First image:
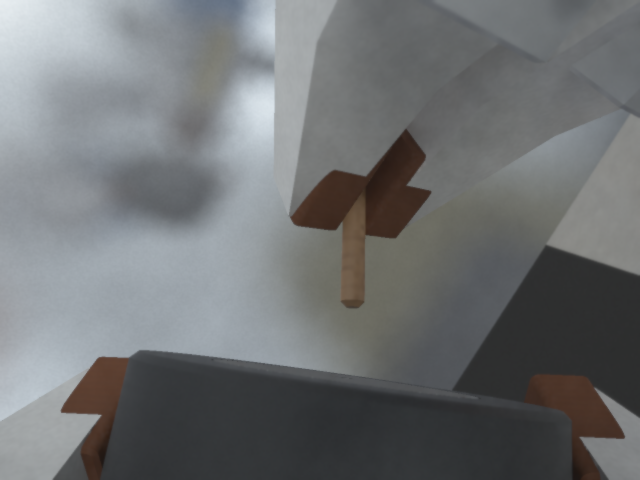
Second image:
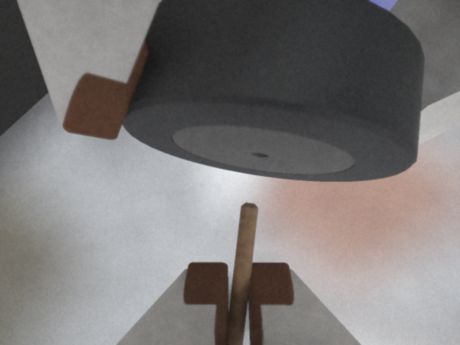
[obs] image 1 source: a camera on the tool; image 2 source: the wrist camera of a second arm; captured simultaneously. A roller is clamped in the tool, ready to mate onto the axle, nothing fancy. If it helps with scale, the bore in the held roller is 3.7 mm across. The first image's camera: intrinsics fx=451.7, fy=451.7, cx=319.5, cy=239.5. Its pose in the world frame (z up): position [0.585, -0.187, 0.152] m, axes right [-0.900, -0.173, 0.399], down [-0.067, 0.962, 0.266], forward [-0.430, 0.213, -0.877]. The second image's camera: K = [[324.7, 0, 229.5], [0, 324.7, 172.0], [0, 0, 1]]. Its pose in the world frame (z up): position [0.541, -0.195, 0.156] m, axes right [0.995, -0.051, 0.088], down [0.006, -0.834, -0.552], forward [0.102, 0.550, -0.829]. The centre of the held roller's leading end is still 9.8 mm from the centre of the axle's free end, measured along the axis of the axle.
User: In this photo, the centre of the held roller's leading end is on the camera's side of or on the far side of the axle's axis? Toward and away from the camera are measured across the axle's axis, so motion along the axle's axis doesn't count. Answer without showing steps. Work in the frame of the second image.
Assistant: far side

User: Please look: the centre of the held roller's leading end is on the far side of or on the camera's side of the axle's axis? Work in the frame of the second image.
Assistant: far side

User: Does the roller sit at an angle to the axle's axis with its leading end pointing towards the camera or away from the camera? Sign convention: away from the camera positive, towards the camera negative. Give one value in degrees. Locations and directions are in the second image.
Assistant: -6.4

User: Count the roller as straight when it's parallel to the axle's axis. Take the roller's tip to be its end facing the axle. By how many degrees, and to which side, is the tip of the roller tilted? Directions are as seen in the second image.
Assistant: 2.1° to the left

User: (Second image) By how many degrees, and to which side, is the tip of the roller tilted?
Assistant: 2.1° to the left

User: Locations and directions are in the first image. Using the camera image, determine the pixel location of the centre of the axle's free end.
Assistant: x=352, y=307

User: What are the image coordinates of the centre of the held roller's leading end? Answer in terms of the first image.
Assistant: x=342, y=377

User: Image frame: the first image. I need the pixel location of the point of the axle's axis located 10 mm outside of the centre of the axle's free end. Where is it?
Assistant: x=351, y=379

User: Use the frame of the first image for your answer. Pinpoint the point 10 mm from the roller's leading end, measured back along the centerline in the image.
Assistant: x=333, y=455

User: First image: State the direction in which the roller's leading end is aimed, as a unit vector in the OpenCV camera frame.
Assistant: [0.14, -0.96, 0.26]

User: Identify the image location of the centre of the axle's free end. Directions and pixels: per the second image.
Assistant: x=250, y=202

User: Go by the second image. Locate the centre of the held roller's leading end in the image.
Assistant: x=259, y=155

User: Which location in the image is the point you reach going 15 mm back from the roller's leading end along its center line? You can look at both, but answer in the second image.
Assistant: x=270, y=86

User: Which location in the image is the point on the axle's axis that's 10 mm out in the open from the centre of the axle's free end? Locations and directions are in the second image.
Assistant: x=255, y=153

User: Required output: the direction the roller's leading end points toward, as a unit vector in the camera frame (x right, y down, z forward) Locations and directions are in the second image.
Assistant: [-0.16, 0.98, -0.15]

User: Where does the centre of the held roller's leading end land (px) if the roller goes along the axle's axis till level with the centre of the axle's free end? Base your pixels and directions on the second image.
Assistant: x=254, y=203

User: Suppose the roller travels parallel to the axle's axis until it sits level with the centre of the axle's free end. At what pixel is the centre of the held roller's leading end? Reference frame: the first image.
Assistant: x=344, y=307
